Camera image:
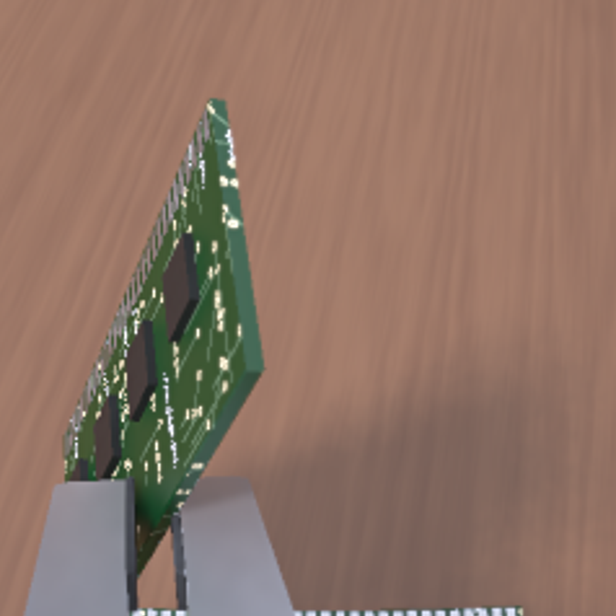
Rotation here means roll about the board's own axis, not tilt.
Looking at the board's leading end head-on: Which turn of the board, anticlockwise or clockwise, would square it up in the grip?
Clockwise
